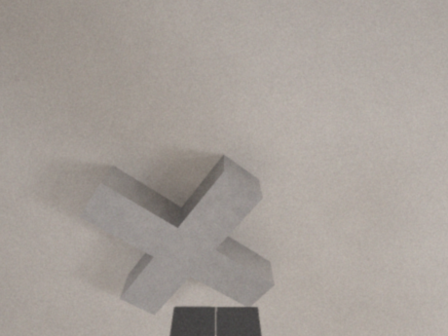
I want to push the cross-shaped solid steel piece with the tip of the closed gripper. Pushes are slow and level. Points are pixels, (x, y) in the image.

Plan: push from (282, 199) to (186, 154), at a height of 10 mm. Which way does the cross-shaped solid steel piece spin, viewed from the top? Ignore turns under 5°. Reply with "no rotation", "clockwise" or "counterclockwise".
counterclockwise
